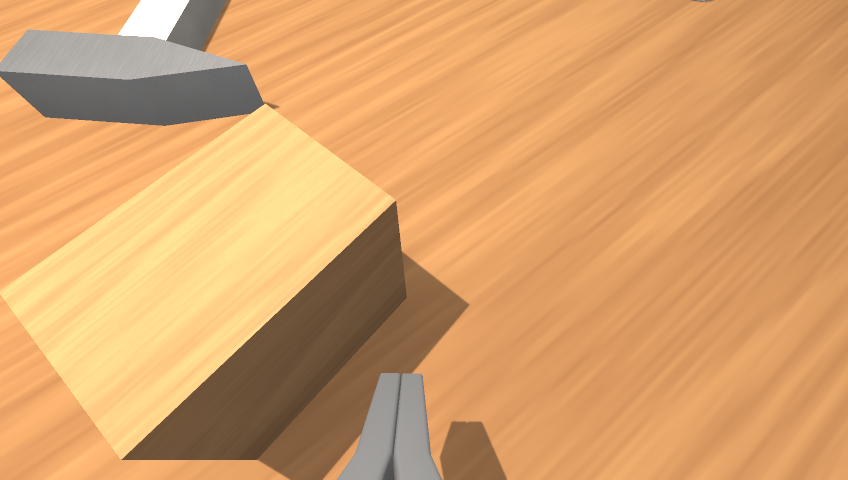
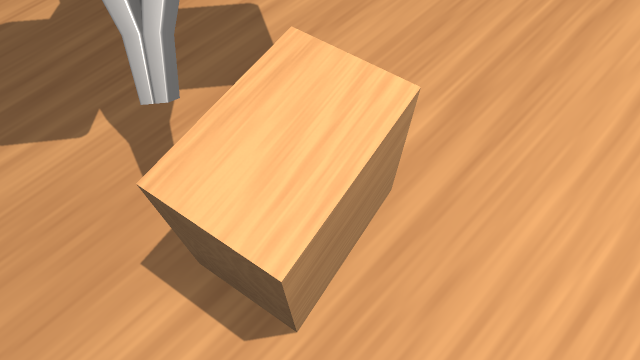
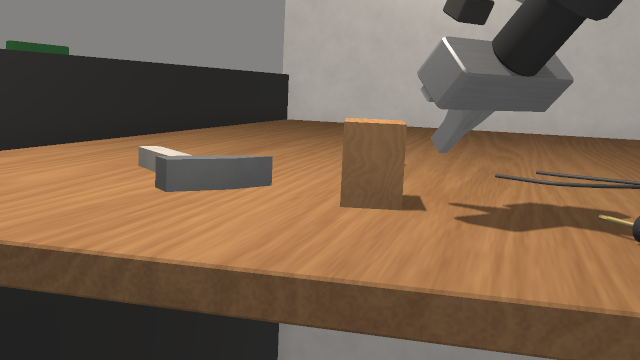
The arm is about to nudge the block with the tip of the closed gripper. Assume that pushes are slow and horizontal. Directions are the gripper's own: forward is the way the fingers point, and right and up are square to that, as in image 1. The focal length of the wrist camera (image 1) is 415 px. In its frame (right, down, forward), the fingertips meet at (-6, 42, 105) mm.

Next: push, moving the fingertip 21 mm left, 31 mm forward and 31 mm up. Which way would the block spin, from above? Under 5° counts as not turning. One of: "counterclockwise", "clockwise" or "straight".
counterclockwise

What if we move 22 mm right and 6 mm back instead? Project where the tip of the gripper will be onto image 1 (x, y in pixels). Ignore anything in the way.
(490, 423)

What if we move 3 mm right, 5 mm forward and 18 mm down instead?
(413, 446)

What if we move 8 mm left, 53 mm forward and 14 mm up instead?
(388, 273)

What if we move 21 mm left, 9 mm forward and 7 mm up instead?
(327, 358)

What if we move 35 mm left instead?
(265, 401)
